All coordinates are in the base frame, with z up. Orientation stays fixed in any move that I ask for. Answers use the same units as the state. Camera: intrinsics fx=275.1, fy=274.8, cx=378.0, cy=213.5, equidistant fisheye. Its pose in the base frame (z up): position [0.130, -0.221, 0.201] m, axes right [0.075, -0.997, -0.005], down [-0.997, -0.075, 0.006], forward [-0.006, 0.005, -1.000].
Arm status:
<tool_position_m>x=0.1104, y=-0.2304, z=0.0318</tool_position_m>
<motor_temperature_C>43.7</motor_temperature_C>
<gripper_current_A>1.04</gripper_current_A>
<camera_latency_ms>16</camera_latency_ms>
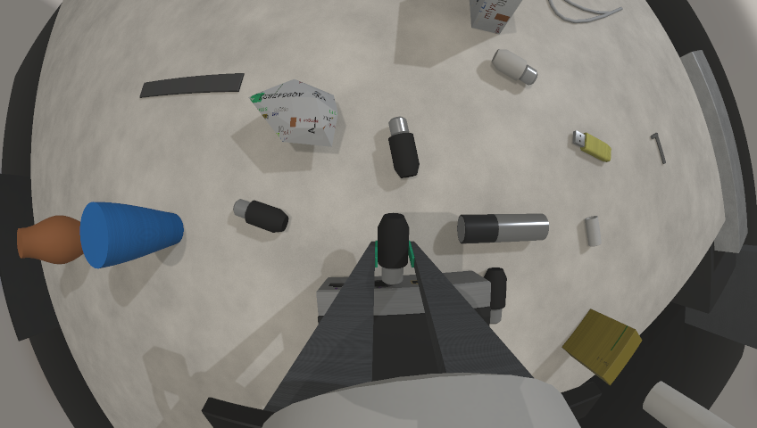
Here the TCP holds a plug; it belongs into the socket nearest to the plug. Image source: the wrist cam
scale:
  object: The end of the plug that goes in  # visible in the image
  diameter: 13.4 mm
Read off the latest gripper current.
1.04 A
